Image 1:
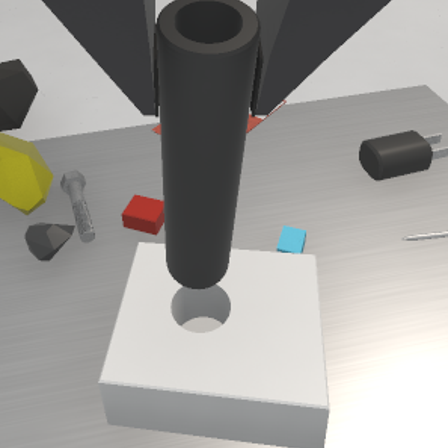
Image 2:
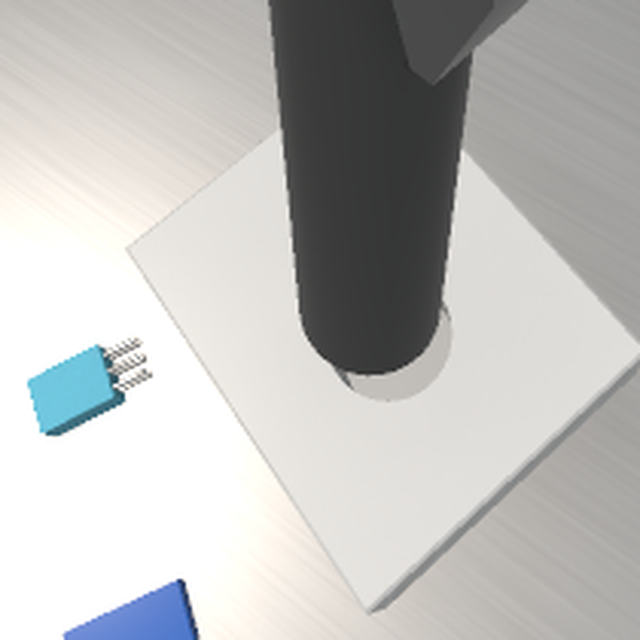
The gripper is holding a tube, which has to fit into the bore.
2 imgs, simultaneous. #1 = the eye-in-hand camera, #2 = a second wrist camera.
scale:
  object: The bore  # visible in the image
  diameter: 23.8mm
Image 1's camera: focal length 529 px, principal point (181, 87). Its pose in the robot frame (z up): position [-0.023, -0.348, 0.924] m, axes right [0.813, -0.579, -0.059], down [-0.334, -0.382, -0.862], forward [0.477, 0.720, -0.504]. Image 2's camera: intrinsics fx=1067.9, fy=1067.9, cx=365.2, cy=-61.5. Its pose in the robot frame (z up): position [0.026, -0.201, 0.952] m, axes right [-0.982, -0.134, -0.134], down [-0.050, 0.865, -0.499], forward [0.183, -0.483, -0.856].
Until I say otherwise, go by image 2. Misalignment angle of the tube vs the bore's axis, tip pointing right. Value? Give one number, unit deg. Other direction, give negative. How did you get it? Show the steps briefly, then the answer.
Tip at (369, 304)
50 mm back along its center line: (372, 137)
If it were straight, that would be at (317, 221)
The difference has a component of 51.9 px right
At about 7.77 px/mm, that's 51.9 / 7.77 = 6.7 mm
Its back end leans asin(6.7 / 50) = 8° that way, so its tip points left
Answer: -8
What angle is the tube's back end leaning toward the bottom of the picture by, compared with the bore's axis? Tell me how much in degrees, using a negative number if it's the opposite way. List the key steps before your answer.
Tip at (369, 304)
50 mm back along its center line: (372, 137)
If it were straight, that would be at (317, 221)
The difference has a component of 86.3 px toward the top of the picture
At about 7.67 px/mm, that's 86.3 / 7.67 = 11.3 mm
Its back end leans asin(11.3 / 50) = 13° that way, so its tip points toward the bottom of the picture
Answer: -13
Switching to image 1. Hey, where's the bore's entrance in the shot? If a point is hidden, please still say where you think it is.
(200, 305)
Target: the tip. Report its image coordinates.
(197, 258)
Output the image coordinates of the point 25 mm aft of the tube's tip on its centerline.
(199, 223)
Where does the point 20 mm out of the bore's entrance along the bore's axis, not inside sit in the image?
(198, 270)
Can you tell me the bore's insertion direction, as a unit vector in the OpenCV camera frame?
[0.06, 0.86, 0.50]
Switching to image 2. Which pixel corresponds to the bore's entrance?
(388, 332)
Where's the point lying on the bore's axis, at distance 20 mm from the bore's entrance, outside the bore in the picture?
(374, 310)
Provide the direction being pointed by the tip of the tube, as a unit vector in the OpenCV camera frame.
[0.00, 0.68, 0.73]
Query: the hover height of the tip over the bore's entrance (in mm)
26.3
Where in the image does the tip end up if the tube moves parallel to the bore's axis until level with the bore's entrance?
(388, 333)
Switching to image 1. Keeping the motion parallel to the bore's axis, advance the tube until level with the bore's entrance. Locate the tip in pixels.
(200, 305)
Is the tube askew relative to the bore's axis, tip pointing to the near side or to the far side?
far side
